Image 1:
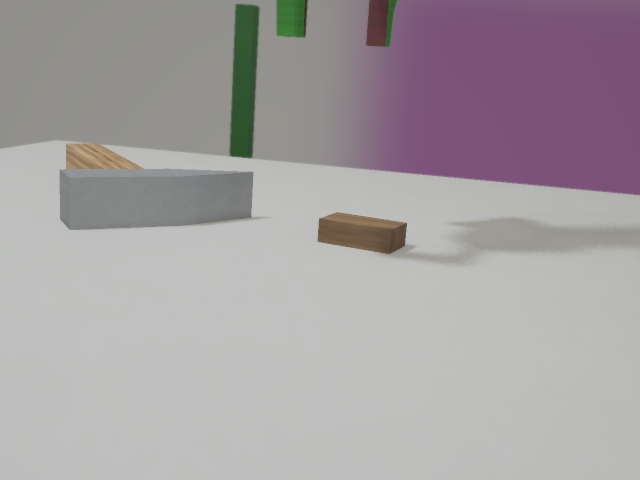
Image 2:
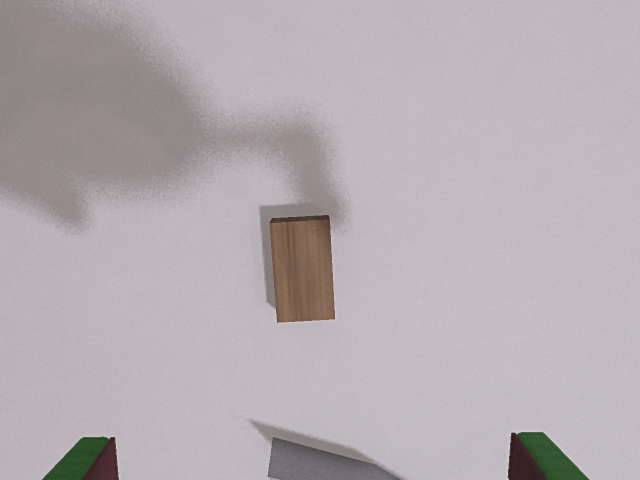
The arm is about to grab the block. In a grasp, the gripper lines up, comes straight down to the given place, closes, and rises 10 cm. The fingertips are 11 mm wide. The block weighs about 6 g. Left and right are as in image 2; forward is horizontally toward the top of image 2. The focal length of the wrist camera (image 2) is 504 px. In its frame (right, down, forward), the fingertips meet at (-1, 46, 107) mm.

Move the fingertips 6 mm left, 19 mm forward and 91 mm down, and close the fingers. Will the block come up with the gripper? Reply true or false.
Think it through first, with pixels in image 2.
Open fingertips: (189, 268) and (406, 266)
Their height above the table: 6 mm
Way in: clear.
The fingers overlap it by 6 mm from their tips.
Width at the pads: 21 mm
Once gripped, the pads press on it head-on.
Weight: about 6 g
Center of mass: (303, 268), 0 mm horizontally from the middle of where it's gripped
The pads can hold that.
Answer: true

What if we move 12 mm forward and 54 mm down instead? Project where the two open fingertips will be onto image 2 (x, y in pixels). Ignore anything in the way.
(180, 318) and (445, 316)

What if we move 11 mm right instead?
(170, 460) and (560, 455)

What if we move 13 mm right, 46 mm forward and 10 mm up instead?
(152, 258) and (623, 255)
